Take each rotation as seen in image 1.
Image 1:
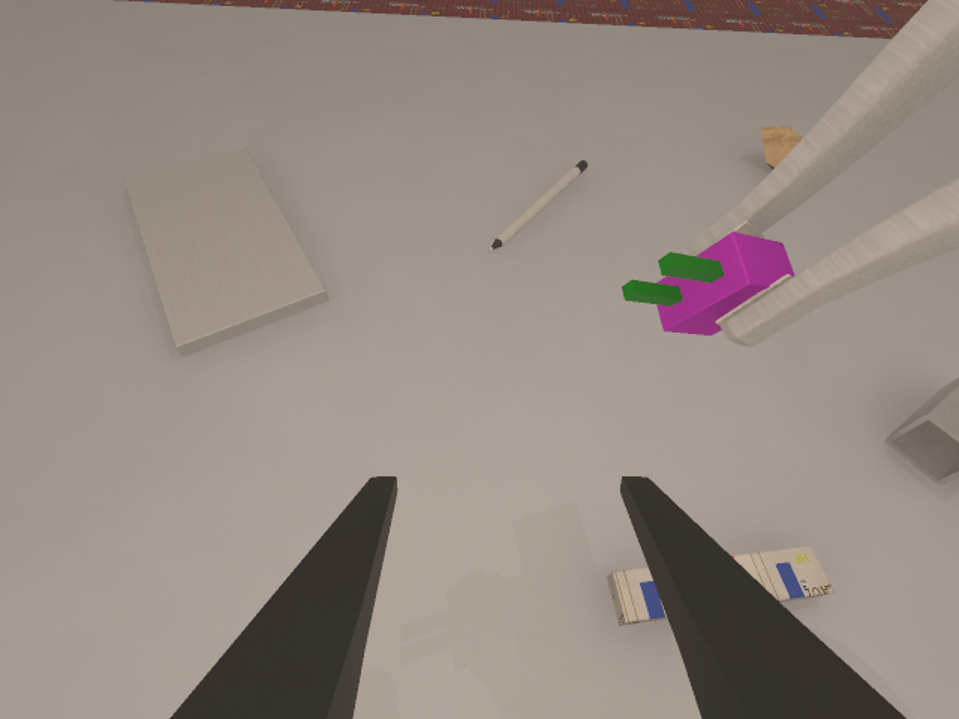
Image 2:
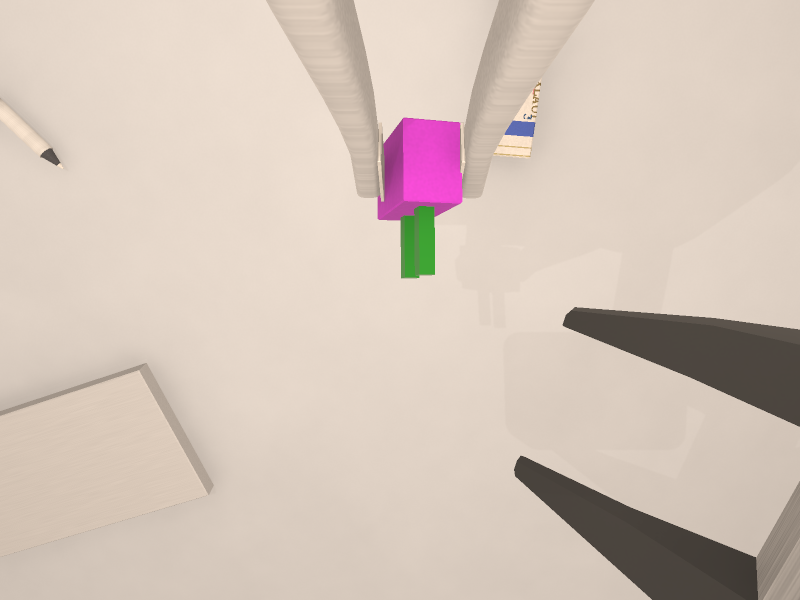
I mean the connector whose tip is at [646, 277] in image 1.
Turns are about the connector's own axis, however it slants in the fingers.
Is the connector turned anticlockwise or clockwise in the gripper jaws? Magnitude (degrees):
15.6 degrees clockwise
